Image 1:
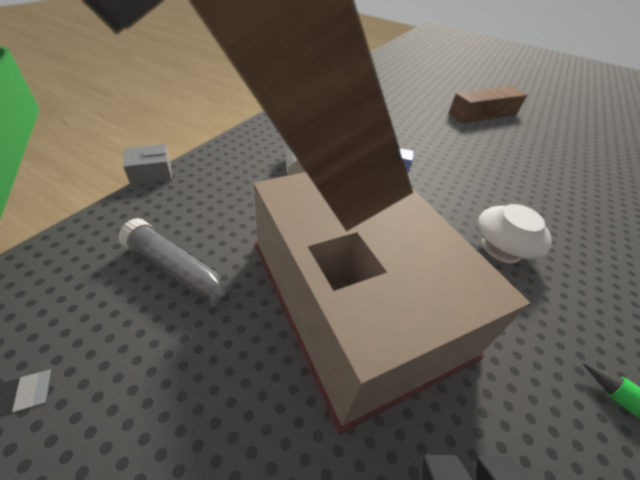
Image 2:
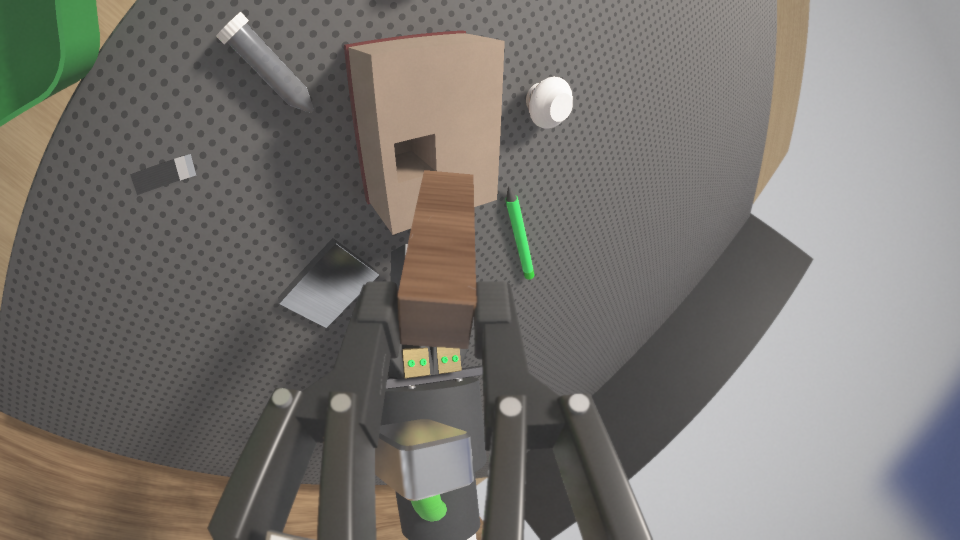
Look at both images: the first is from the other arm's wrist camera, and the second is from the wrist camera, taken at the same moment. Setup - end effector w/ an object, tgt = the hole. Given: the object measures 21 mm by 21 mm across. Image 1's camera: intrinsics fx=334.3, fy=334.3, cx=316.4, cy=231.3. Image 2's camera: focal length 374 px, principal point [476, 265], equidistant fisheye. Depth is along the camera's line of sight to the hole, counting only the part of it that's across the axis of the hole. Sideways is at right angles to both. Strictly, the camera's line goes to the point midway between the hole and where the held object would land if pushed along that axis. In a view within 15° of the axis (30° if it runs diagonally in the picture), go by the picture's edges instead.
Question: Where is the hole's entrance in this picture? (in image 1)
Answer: [346, 259]

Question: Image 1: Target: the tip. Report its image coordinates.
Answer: [364, 189]

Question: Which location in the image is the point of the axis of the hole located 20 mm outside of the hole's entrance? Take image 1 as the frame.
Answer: [355, 219]

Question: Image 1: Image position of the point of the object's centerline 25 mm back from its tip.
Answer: [333, 127]

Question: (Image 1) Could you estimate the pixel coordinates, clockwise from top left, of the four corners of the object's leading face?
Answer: [324, 186], [378, 152], [411, 193], [348, 230]

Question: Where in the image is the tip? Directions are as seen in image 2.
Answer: [446, 192]

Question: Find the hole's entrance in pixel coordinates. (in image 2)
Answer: [416, 158]

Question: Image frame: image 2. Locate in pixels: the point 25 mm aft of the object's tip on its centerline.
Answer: [443, 225]

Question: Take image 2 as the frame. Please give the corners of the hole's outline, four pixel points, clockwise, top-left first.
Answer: [393, 143], [435, 133], [436, 172], [398, 183]

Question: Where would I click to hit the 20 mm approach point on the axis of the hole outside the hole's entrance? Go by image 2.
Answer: [433, 173]

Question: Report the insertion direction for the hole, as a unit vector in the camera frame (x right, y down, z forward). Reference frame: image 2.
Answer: [-0.53, -0.57, 0.63]

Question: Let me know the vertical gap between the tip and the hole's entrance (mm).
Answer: 34.8

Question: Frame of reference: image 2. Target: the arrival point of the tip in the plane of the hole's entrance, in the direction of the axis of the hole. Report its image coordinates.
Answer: [414, 163]

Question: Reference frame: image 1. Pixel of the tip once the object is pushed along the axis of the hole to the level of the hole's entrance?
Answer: [346, 265]

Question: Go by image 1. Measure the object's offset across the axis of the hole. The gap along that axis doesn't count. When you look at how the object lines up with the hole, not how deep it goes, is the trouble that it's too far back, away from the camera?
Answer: No

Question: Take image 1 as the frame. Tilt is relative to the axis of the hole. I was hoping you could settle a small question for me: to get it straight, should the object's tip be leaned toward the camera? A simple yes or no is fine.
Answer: Yes

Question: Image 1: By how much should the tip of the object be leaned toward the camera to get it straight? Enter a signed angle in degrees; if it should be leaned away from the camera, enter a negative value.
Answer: 20°

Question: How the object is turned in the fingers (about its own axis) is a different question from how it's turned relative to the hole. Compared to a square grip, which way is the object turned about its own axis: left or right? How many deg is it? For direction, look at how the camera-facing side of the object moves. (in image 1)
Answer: 6 deg left

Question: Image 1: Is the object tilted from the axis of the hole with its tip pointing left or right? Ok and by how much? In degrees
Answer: 25 deg right

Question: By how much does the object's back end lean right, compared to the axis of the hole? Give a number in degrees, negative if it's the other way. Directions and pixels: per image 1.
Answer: -25

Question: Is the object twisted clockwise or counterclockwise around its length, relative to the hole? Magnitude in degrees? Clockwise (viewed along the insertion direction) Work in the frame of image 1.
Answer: 6 deg clockwise

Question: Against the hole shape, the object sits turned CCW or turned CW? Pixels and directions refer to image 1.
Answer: CW

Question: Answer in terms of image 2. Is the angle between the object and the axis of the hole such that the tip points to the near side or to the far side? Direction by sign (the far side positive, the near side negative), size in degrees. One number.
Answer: 21

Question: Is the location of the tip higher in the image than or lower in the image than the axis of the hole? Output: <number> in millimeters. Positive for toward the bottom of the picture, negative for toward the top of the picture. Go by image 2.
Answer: 2.5

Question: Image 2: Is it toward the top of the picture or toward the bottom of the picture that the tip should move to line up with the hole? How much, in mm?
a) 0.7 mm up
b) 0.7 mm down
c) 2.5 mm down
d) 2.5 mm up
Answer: d
